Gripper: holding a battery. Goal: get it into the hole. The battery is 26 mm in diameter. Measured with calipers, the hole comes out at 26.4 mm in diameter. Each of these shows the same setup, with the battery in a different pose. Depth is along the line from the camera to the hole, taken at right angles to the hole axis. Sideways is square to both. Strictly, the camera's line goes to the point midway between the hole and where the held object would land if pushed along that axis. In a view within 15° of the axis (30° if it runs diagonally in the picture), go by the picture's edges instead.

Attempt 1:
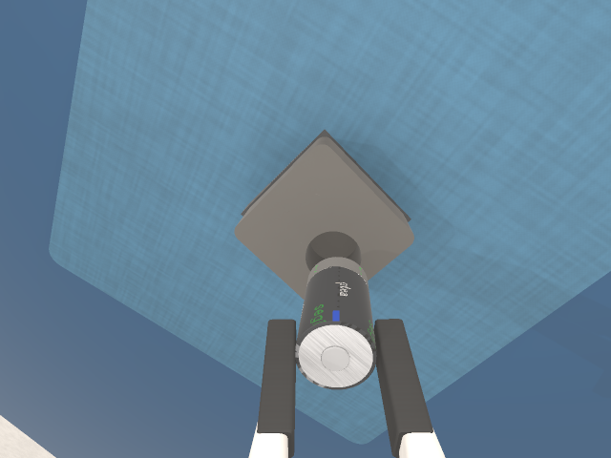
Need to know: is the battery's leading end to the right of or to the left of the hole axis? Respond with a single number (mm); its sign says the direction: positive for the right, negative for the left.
2.2
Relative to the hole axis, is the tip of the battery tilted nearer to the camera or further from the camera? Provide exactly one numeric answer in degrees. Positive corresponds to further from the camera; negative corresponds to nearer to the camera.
0
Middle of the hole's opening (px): x=333, y=257
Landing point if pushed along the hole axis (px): x=337, y=265

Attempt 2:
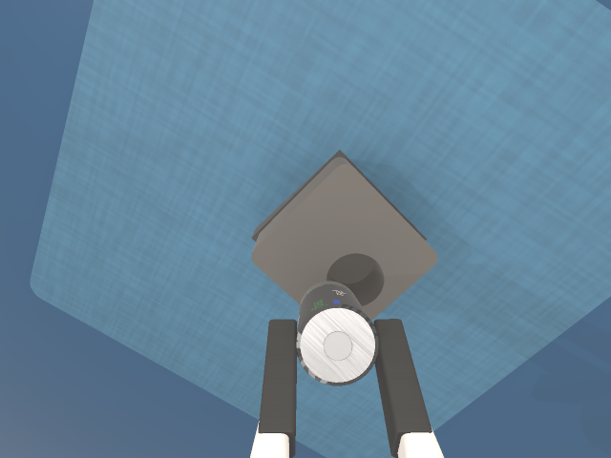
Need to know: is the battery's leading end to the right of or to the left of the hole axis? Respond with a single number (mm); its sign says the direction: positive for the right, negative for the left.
-14.1
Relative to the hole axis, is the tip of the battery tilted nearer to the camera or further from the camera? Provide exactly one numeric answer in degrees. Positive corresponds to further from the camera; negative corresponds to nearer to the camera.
15
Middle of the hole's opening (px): x=355, y=280
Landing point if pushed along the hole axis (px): x=327, y=300

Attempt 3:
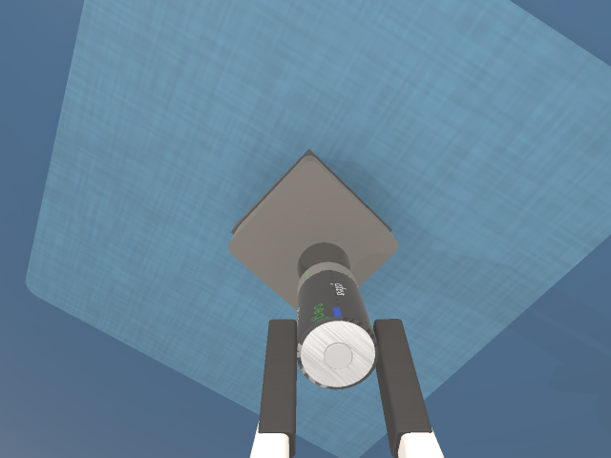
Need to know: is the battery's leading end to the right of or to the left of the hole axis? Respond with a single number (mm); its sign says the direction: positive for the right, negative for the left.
0.0
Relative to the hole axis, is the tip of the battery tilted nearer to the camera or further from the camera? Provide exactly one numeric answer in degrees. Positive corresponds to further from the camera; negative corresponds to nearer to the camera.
0
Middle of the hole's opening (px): x=323, y=267
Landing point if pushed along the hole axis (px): x=323, y=267

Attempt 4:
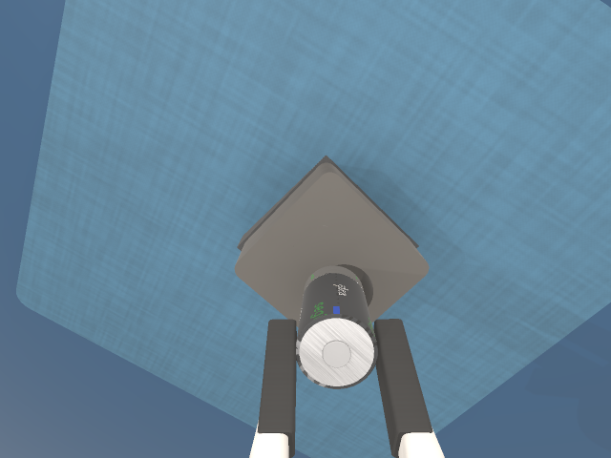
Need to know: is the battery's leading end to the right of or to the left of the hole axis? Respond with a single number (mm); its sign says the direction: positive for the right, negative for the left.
-4.3
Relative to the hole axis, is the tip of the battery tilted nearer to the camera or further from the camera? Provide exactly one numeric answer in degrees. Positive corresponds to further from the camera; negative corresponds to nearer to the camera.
5
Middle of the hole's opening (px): x=343, y=292
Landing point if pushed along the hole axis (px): x=333, y=292

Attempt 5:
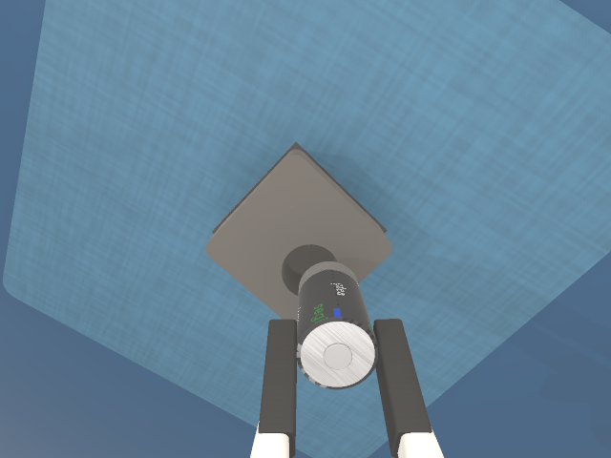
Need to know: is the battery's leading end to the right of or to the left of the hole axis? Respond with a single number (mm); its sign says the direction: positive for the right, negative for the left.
7.4
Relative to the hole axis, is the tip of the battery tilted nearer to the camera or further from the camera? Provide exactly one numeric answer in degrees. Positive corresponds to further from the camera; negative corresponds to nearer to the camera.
0
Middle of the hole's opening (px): x=310, y=272
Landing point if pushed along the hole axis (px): x=327, y=280

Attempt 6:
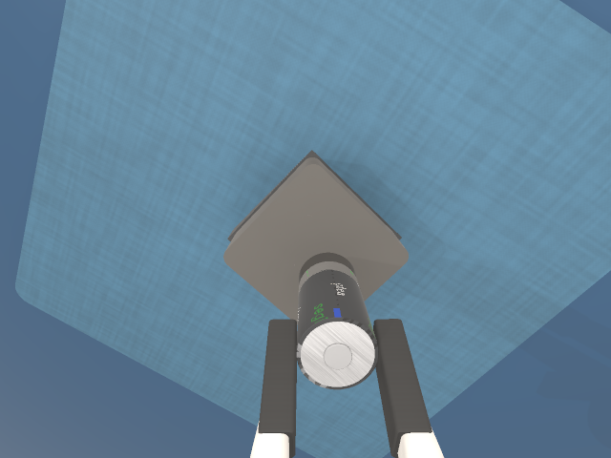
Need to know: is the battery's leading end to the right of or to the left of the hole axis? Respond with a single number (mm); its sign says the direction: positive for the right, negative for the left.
0.0
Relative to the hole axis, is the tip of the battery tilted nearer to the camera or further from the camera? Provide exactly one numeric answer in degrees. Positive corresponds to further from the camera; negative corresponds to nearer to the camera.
0
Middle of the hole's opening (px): x=327, y=279
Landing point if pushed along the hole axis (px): x=327, y=279

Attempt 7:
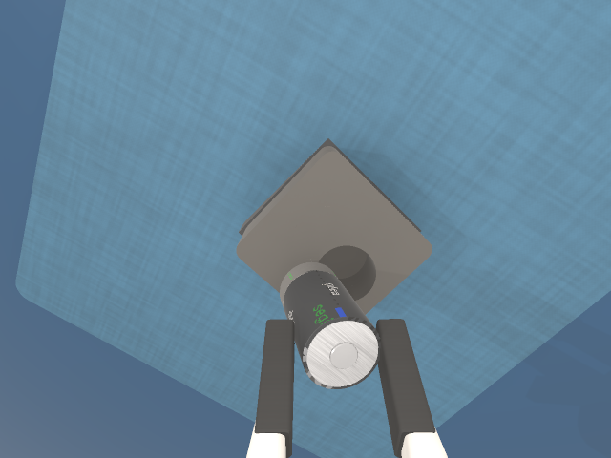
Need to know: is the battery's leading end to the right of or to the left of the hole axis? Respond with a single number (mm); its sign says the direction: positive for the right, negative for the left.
-16.5
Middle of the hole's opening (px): x=345, y=274
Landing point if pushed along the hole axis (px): x=309, y=287

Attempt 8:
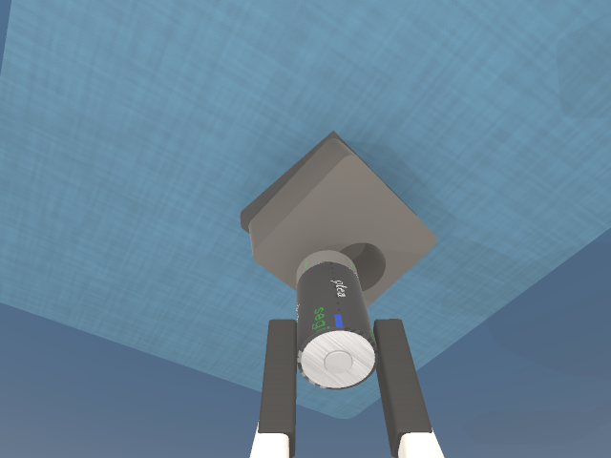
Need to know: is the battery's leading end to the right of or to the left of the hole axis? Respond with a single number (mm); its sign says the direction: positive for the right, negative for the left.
-13.9
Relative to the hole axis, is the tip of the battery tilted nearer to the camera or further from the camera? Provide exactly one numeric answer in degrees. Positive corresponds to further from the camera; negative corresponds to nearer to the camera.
4
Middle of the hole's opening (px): x=358, y=268
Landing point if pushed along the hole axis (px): x=322, y=267
